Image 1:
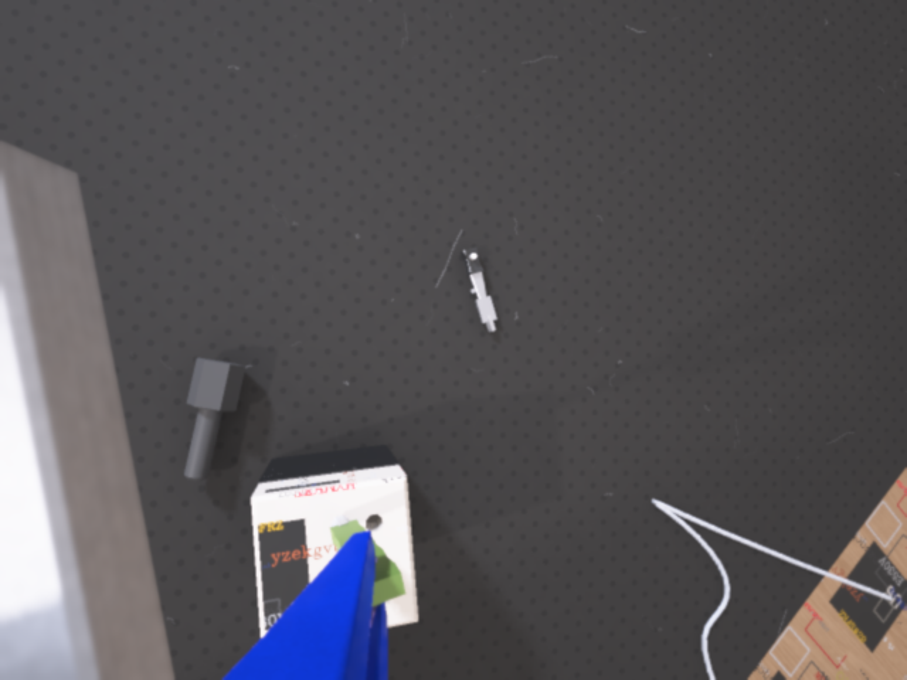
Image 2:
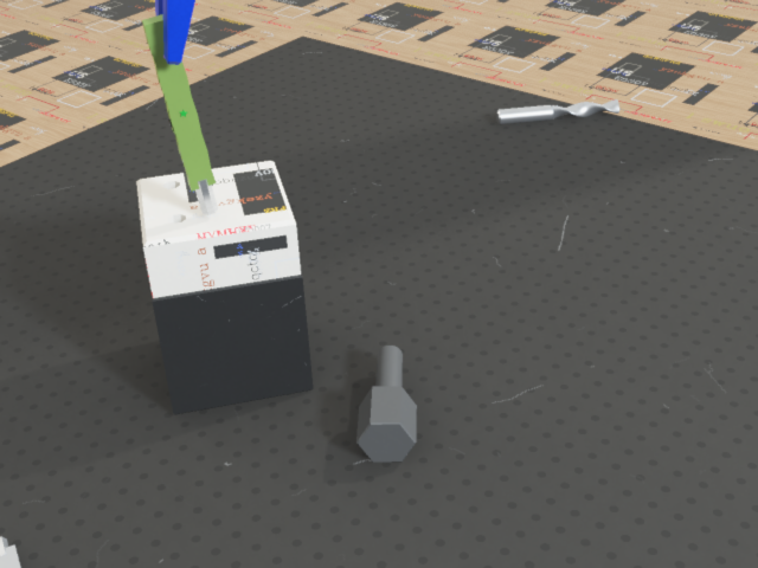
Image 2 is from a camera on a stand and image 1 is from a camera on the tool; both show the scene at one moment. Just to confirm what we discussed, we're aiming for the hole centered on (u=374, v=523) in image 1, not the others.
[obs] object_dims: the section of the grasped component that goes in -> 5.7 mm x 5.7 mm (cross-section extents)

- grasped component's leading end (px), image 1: (340, 524)
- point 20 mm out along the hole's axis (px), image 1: (379, 541)
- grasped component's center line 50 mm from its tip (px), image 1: (366, 562)
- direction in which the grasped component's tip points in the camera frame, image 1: [-0.33, 0.15, 0.93]
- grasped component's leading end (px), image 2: (209, 210)
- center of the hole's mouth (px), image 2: (177, 218)
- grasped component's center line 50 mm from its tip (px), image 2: (174, 83)
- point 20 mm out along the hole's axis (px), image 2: (168, 167)
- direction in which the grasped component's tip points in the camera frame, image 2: [0.13, 0.77, 0.62]
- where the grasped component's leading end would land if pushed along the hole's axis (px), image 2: (210, 216)
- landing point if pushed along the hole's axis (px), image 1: (340, 521)
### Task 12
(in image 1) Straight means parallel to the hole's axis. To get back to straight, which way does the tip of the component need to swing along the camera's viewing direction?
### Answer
Toward the camera
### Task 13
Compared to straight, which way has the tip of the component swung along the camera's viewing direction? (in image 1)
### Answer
Away from the camera
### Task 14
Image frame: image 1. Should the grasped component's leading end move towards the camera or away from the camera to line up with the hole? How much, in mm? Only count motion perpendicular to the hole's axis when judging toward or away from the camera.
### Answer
away, 3 mm
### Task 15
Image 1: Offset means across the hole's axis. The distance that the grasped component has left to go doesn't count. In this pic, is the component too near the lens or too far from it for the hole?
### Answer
Too near
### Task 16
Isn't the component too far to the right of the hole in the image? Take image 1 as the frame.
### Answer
No
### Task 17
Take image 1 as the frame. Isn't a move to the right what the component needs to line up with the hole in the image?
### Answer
Yes
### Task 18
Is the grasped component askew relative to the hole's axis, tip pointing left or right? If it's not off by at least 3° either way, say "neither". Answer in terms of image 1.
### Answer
left
